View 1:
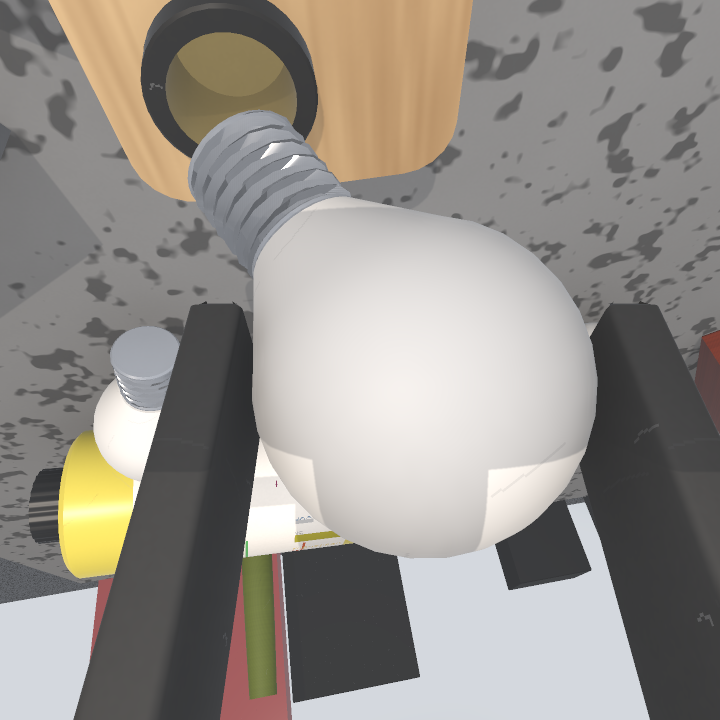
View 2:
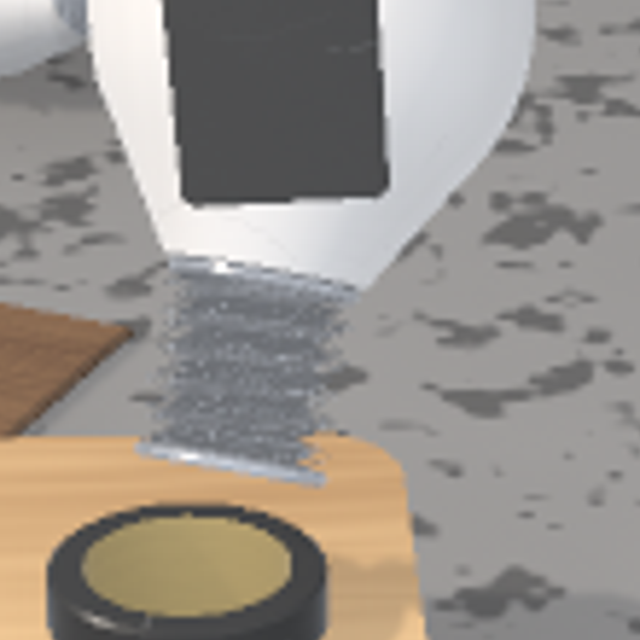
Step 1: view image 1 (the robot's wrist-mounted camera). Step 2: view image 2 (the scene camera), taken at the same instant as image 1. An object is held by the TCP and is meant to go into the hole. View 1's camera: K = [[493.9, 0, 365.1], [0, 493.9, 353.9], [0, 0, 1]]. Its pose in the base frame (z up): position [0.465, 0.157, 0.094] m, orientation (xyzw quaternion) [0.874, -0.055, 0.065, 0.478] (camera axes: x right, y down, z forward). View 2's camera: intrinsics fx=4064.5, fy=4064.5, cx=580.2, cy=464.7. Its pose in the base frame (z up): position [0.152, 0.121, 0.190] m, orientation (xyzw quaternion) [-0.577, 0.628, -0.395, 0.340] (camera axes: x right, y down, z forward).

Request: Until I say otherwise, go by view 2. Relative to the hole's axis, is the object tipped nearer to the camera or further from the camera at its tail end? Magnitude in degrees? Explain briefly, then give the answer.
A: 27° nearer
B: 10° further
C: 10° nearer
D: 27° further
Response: If it were straight, the object would be seen about 63° from end-on
It's seen about 90° from end-on
Its tail end leans 90 - 63 = 27° further from the camera, so its leading end points nearer to the camera
Answer: D
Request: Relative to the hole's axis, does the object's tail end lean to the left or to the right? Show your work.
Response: Leading end at (229, 471)
20 mm back along its center line: (271, 237)
If it were straight, that would be at (226, 253)
The difference has a component of 46.4 px to the right
At about 12.13 px/mm, that's 46.4 / 12.13 = 3.8 mm
Its tail end leans asin(3.8 / 20) = 11° that way, so its leading end points to the left
Answer: right
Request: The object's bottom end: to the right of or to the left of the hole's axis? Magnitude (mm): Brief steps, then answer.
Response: Leading end at (229, 471), hole at (187, 565)
Gap along the axis ≈ 8.8 mm
Pushed straight in, it lands at (230, 563)
Its miss has a component of 43.3 px to the right
Scale that way ≈ 11.86 px/mm
Offset = 43.3 / 11.86 = 3.7 mm
Answer: 3.7 mm right
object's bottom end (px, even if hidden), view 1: (242, 162)
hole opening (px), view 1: (233, 101)
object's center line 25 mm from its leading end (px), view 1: (348, 295)
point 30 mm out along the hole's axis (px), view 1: (240, 256)
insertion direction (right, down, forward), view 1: [-0.17, -0.83, 0.53]
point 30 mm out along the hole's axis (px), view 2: (181, 240)
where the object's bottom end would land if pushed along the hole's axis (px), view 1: (240, 125)
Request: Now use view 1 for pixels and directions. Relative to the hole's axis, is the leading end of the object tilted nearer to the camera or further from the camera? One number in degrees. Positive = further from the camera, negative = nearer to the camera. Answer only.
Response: -7
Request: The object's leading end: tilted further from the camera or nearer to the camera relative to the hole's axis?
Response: nearer
